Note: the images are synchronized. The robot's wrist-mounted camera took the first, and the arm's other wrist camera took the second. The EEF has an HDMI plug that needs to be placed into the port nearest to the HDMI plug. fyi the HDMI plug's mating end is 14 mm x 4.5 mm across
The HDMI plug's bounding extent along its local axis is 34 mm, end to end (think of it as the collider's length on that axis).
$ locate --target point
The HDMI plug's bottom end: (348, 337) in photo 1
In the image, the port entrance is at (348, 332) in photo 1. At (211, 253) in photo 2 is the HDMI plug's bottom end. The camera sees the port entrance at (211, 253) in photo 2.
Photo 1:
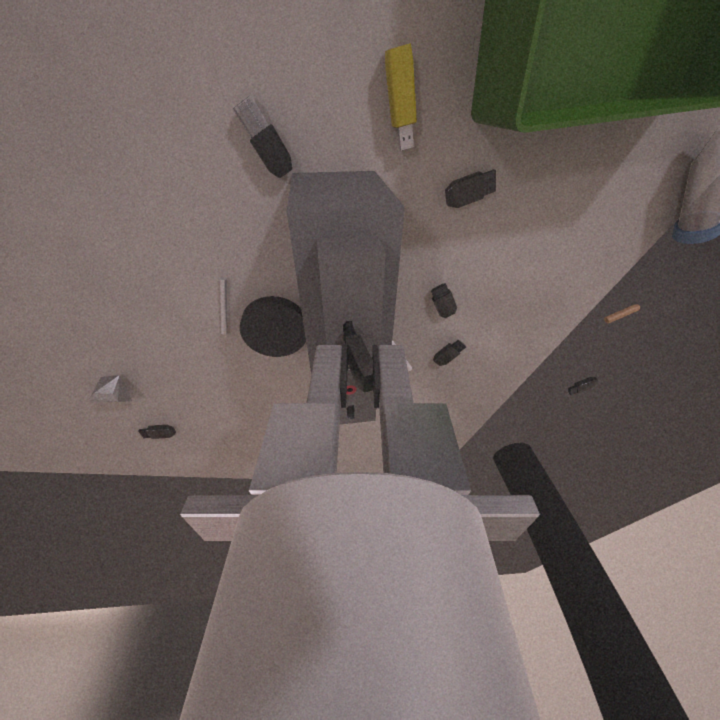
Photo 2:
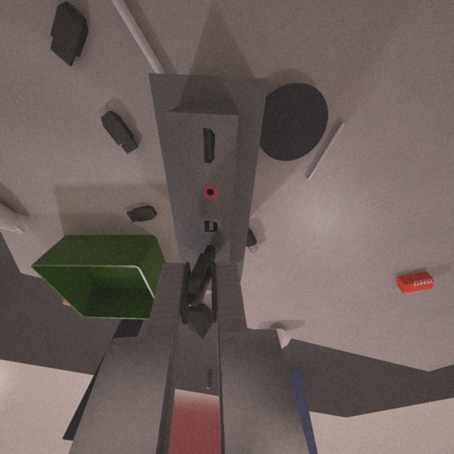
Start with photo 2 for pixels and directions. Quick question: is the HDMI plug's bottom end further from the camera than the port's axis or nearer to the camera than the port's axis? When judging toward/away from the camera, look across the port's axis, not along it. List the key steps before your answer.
Photo 2: tip at (211, 253), port at (211, 253)
Photo 1: tip at (348, 337), port at (348, 332)
Let g be the gap along the axis, d the offset away from photo 2's camera, and s the offset to the right in photo 2
s ≈ -0.3 mm
In photo 2 it looks -0.1 mm out along the axis: 0.72 g + 0.69 d = -0.1
In photo 1 it looks 2.5 mm out along the axis: 0.6 g - 0.77 d - 0.19 s = 2.5
Solving: g = 1.7 mm, d = -1.9 mm
Answer: Nearer

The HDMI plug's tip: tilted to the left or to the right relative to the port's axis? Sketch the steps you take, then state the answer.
Tip at (211, 253)
30 mm back along its center line: (194, 292)
If it were straight, that would be at (203, 294)
The difference has a component of 9.3 px to the left
At about 1.92 px/mm, that's 9.3 / 1.92 = 4.8 mm
Its tail end leans asin(4.8 / 30) = 9° that way, so its tip points to the right
Answer: Right
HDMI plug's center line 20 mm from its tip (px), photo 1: (359, 362)
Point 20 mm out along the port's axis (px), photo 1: (352, 357)
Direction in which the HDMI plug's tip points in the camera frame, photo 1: [-0.29, -0.66, 0.69]
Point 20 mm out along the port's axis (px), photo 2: (207, 278)
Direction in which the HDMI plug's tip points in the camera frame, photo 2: [0.22, -0.57, 0.79]
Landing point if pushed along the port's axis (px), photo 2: (211, 251)
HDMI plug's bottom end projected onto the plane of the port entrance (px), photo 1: (348, 335)

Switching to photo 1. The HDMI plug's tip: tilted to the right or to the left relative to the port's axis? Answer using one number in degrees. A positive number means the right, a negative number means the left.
-9

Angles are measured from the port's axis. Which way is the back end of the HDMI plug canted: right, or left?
It's canted right.
